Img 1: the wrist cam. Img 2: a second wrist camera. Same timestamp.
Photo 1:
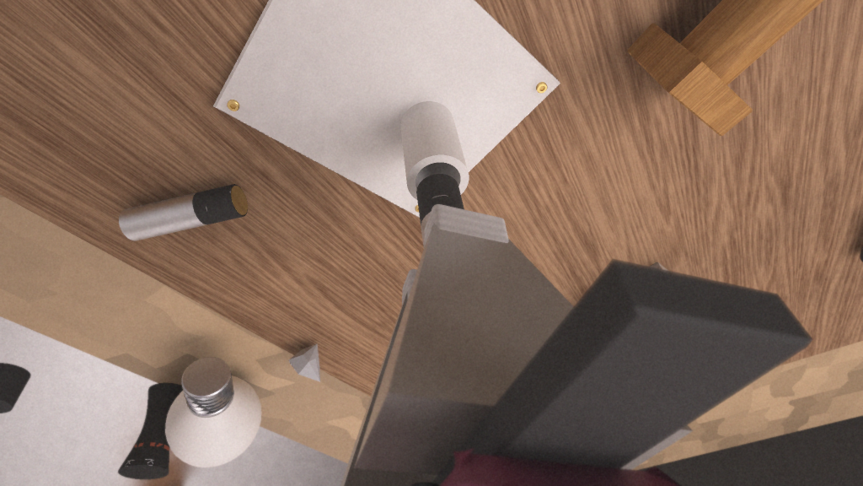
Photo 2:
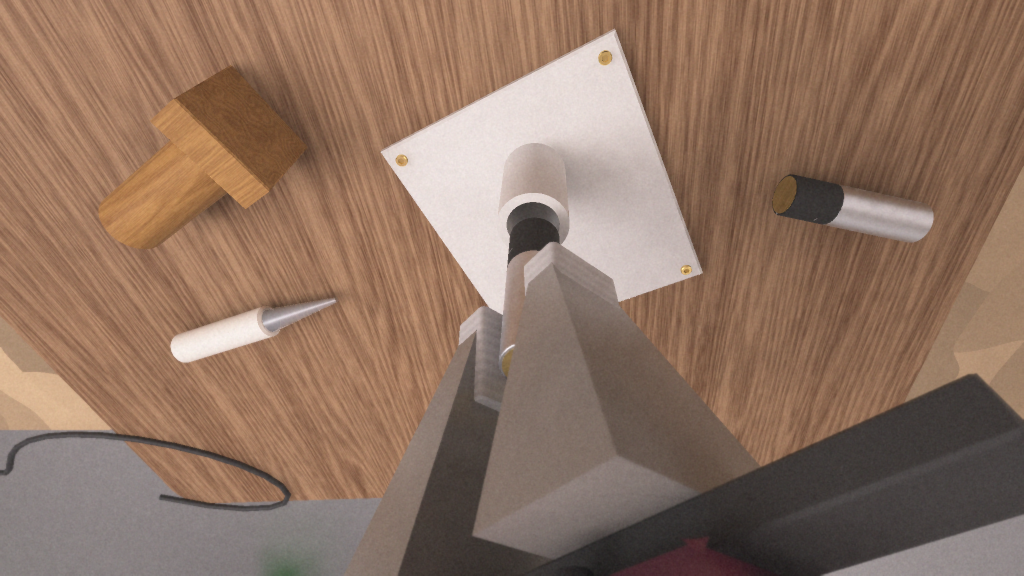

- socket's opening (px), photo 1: (438, 181)
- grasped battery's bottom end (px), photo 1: (437, 190)
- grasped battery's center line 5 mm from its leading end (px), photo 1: (439, 200)
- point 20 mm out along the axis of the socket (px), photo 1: (445, 220)
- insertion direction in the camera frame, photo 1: [-0.11, -0.72, 0.69]
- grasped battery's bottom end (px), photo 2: (534, 238)
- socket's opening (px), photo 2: (533, 225)
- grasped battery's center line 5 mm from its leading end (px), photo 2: (534, 248)
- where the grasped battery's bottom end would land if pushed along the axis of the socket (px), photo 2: (534, 228)
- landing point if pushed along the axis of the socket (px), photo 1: (435, 179)

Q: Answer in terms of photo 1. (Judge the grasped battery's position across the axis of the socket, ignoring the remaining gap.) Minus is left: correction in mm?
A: 0.7 mm

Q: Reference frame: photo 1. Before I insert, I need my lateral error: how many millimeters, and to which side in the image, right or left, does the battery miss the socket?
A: 0.7 mm, left

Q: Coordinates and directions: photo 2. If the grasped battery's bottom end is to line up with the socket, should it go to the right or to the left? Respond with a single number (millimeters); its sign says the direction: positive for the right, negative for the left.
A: -0.5
